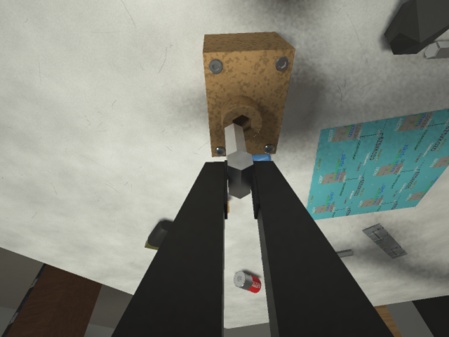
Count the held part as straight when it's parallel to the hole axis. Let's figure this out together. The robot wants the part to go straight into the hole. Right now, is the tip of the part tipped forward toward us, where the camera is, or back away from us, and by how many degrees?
Forward toward us, 3 degrees.

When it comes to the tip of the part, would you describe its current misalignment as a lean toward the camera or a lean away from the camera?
Toward

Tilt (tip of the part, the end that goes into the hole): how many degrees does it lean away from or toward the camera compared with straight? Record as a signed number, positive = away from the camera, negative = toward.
-3°

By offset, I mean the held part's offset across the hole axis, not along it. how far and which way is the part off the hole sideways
5 mm left

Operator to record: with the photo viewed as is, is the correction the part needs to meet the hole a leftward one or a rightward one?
Rightward

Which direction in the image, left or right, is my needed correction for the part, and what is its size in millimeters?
Right, 5 mm
